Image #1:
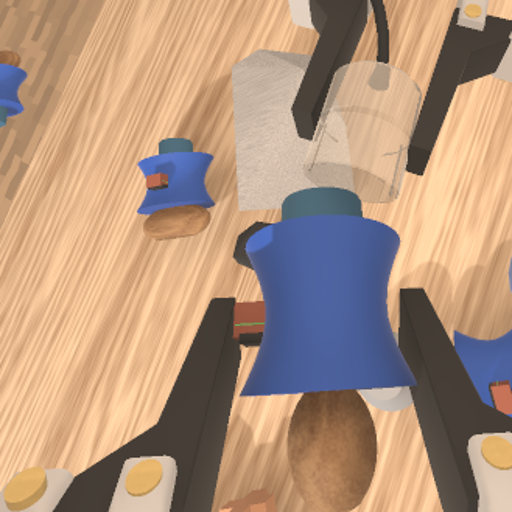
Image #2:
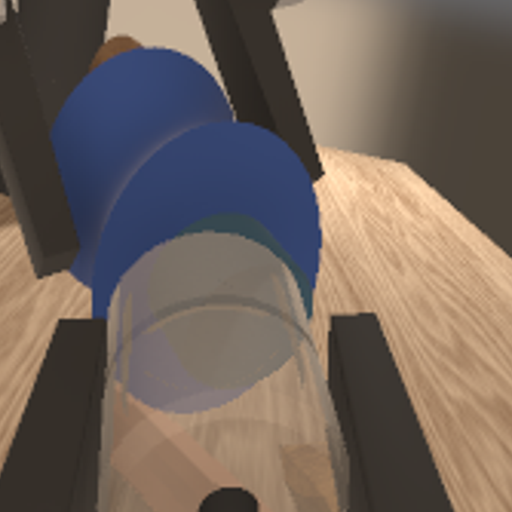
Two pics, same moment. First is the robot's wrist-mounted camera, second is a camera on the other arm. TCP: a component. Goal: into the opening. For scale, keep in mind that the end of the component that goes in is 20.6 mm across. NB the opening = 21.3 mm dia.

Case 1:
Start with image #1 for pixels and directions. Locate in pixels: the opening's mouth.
[349, 184]
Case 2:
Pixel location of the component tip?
[321, 202]
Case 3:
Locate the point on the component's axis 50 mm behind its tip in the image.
[331, 432]
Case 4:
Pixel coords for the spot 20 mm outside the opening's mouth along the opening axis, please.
[327, 262]
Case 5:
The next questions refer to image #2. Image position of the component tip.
[250, 327]
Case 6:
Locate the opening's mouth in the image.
[205, 317]
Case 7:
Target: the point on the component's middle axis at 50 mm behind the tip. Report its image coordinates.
[132, 160]
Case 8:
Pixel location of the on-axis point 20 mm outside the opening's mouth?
[196, 236]
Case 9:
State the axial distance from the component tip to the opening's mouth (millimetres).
4.8 mm
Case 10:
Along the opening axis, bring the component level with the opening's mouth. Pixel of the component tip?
[255, 350]
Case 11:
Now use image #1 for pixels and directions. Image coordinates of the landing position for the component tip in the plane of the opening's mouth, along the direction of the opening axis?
[326, 185]
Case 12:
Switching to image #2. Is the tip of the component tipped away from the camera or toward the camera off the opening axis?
away
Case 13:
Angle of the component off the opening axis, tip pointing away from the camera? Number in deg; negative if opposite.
7
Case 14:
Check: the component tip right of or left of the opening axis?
right
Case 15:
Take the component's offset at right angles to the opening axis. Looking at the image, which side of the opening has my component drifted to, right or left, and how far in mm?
Right, 5.6 mm
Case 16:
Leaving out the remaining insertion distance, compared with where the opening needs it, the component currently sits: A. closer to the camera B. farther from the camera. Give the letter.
B
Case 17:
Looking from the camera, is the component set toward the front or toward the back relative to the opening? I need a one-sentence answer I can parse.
It is set toward the back.
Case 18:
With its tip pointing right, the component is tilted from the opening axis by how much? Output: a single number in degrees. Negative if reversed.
18
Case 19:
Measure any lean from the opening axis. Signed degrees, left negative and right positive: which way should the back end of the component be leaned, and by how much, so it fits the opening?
+18°
